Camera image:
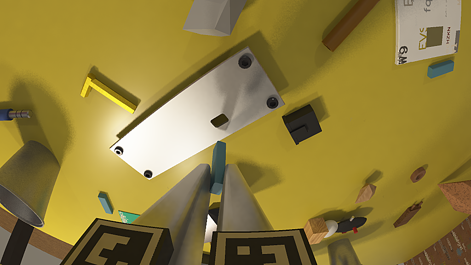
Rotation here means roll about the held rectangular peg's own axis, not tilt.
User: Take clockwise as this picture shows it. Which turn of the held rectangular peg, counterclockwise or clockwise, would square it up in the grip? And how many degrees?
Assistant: 23° counterclockwise
